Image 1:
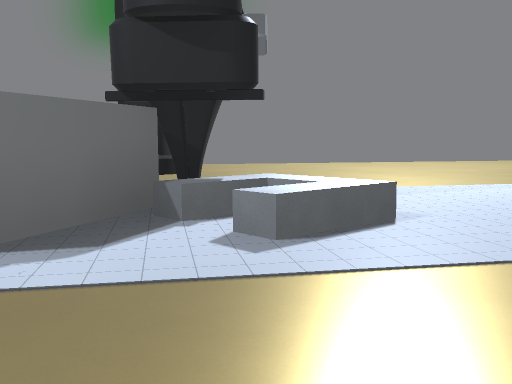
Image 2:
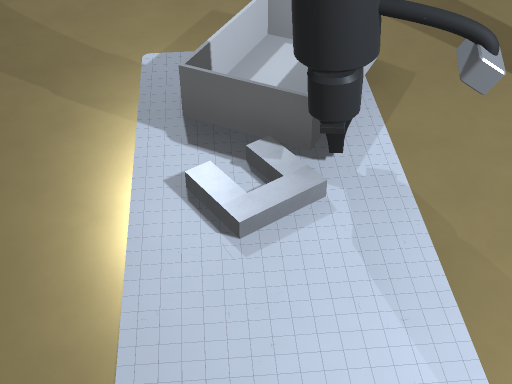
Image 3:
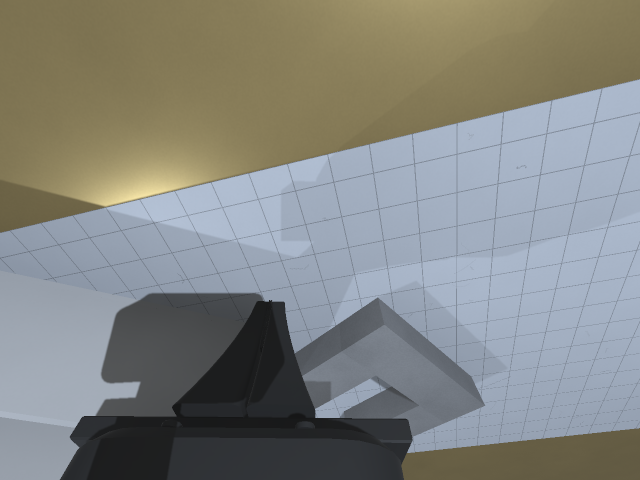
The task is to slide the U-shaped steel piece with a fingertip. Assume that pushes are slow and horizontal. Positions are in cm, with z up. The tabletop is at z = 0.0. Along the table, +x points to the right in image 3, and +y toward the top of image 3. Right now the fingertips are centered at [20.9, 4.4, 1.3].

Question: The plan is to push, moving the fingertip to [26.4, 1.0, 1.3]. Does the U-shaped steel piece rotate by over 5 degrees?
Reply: Yes
